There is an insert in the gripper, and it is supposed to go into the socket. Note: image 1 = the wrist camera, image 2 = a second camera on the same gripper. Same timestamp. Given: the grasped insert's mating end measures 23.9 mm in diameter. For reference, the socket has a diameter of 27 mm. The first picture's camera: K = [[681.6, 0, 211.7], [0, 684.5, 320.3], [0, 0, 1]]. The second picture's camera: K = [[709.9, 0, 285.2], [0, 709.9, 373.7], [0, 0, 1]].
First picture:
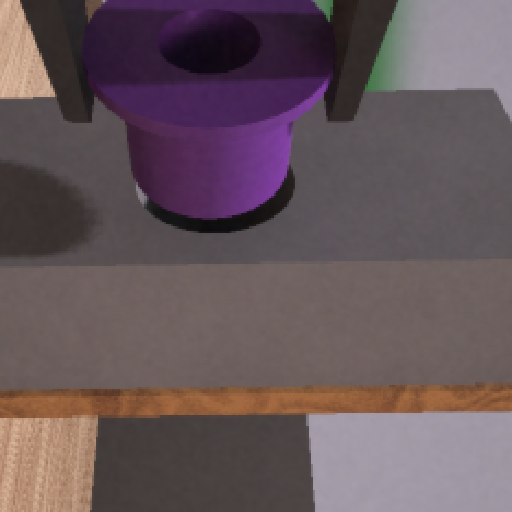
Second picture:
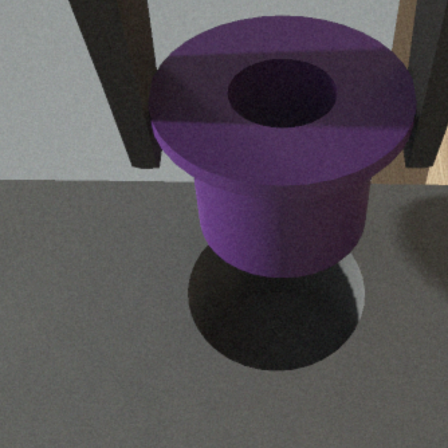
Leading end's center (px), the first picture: [209, 158]
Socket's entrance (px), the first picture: [215, 180]
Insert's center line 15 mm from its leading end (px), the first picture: [209, 74]
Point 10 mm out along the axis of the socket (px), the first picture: [214, 128]
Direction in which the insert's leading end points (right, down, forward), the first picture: [0.00, 0.54, 0.84]
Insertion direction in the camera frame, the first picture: [0.02, 0.66, 0.75]
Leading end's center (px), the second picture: [282, 214]
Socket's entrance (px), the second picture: [276, 290]
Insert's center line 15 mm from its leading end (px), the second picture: [282, 128]
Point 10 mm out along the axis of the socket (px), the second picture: [277, 253]
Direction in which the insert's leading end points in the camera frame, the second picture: [0.00, 0.54, 0.84]
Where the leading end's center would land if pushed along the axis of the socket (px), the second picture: [281, 250]
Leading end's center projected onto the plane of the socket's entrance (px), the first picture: [210, 207]
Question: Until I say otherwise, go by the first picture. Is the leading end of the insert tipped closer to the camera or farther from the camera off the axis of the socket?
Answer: Farther
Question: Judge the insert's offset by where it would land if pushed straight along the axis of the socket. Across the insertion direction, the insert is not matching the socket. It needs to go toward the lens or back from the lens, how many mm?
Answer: Back from the lens, 7.1 mm.
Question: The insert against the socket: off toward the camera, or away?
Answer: toward the camera
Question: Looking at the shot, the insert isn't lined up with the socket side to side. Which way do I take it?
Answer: Right
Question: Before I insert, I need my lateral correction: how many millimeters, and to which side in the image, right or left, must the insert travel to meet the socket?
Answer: 0.9 mm, right
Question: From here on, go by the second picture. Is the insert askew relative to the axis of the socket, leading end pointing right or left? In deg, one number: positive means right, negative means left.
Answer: +1
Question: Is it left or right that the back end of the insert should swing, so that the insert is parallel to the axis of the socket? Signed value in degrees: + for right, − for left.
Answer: +1
